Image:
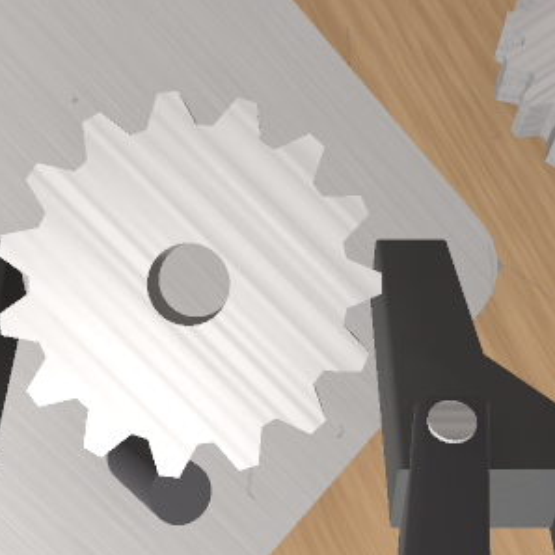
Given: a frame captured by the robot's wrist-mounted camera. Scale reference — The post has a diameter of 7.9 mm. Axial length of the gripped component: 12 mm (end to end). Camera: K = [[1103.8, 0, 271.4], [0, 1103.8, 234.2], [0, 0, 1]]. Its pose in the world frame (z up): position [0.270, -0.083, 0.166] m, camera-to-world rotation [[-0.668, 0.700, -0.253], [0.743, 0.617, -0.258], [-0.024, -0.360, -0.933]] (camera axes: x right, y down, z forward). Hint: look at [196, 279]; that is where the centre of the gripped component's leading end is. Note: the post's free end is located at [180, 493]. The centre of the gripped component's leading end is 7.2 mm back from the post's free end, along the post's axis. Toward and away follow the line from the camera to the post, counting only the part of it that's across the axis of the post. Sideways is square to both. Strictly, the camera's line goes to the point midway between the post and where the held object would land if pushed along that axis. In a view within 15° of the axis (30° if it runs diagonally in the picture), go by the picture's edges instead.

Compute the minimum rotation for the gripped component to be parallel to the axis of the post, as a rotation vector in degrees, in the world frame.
[-14, -13, 7]
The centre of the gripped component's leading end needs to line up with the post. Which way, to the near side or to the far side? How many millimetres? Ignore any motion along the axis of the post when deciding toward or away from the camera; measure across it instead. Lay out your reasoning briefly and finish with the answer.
Leading end at [196, 279], post at [180, 493]
Gap along the axis ≈ 7.2 mm
Pushed straight on, it lands at [179, 277]
Its miss has a component of 91.0 px to the near side
Scale that way ≈ 7.76 px/mm
Offset = 91.0 / 7.76 = 11.7 mm
=> 11.7 mm to the far side
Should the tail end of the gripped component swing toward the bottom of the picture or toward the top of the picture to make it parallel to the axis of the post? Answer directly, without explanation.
Up
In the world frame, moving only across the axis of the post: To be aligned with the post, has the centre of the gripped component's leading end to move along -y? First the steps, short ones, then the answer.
Move toward the bottom of the picture ≈ 23.8 mm, along [0.94, 0.29, -0.17]
Move to the far side ≈ 11.7 mm, along [-0.34, 0.82, -0.47]
y: 23.8 × 0.29 + 11.7 × 0.82 = 16.5 mm
=> No
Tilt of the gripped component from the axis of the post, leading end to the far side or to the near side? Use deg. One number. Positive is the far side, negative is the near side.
18
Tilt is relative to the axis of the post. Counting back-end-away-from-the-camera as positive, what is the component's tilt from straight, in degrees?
-18 degrees
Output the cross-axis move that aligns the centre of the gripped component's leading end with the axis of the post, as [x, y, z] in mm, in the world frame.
[18.5, 16.5, -9.5]
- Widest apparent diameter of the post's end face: 66 px
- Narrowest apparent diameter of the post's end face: 60 px
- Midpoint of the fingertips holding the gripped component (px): [197, 271]
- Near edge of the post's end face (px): [152, 481]
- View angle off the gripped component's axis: 5°
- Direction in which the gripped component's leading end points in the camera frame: [0.00, 0.00, 1.00]
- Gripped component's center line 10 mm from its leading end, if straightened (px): [222, 282]
